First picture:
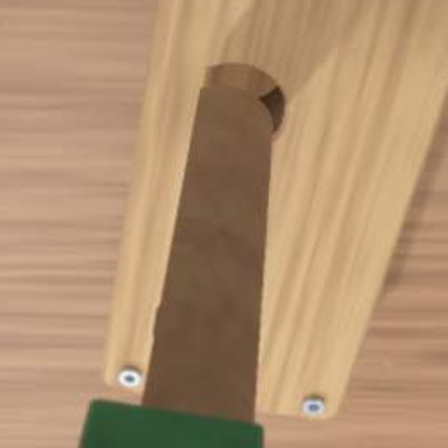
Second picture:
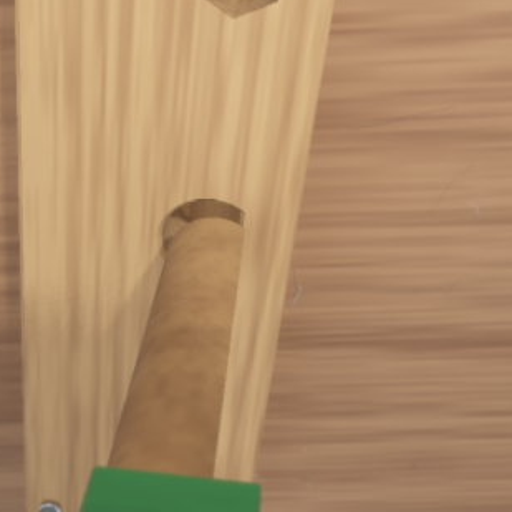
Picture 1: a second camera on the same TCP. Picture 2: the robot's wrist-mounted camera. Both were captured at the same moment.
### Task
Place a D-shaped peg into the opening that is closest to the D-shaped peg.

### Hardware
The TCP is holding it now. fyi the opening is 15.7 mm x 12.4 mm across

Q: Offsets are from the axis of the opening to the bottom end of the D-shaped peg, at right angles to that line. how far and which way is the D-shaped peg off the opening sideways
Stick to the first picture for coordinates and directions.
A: 1 mm left

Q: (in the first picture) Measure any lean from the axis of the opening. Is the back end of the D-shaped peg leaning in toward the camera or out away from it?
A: away
